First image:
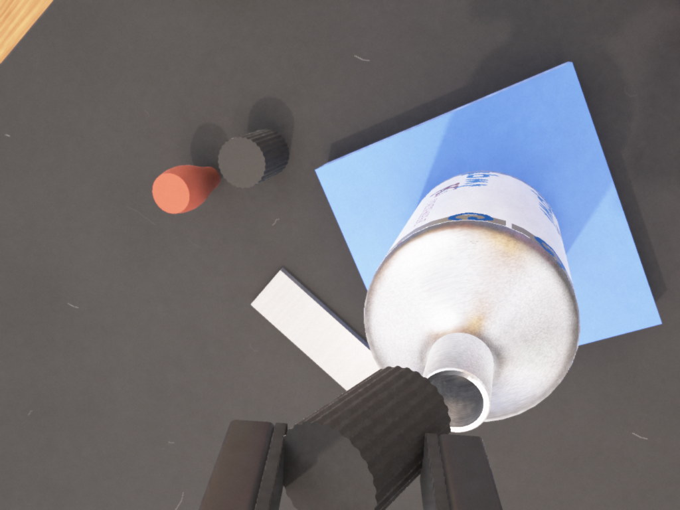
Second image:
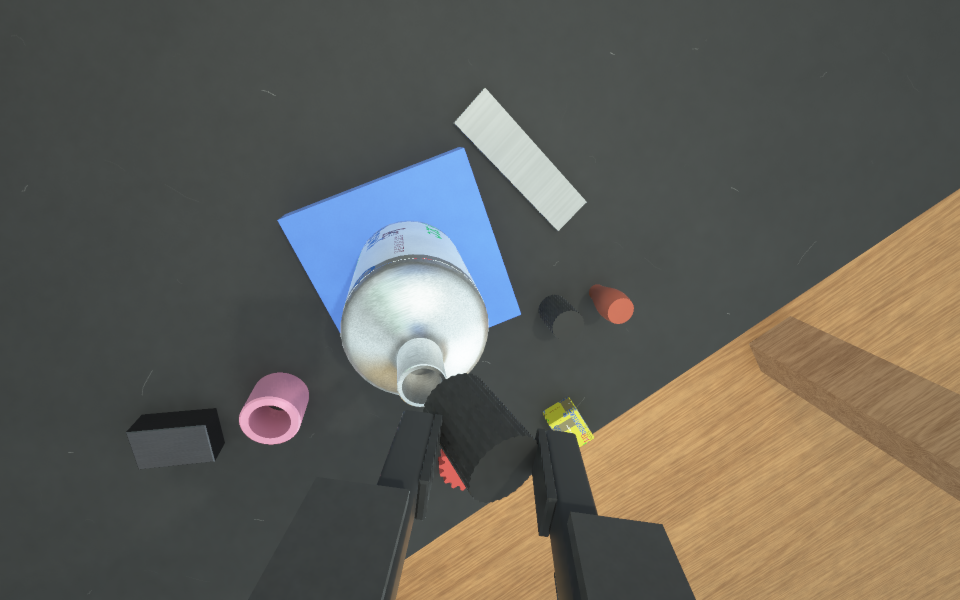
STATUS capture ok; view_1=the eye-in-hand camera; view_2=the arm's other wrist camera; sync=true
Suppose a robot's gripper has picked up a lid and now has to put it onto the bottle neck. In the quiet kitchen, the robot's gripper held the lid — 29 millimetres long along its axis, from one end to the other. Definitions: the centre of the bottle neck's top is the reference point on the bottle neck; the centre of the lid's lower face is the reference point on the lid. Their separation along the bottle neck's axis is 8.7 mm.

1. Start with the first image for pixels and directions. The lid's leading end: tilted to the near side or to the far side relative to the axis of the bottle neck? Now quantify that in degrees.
far side, 0.8°
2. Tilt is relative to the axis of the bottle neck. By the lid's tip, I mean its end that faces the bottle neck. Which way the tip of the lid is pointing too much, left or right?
It points too much to the right.
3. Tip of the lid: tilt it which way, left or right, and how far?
19.8° to the left
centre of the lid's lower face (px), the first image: (404, 413)
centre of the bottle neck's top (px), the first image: (453, 401)
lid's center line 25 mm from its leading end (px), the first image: (336, 469)
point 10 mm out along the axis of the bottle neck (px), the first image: (448, 426)
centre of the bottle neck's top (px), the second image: (422, 386)
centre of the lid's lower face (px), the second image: (455, 402)
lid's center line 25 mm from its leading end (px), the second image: (498, 459)
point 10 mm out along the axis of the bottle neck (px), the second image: (424, 404)
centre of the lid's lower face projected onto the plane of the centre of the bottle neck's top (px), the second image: (451, 387)
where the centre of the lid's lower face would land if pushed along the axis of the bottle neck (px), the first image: (411, 393)
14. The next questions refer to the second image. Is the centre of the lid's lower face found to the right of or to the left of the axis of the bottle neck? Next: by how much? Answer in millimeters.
right, 9.1 mm
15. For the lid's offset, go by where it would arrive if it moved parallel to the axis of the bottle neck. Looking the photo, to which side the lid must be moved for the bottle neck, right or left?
Left
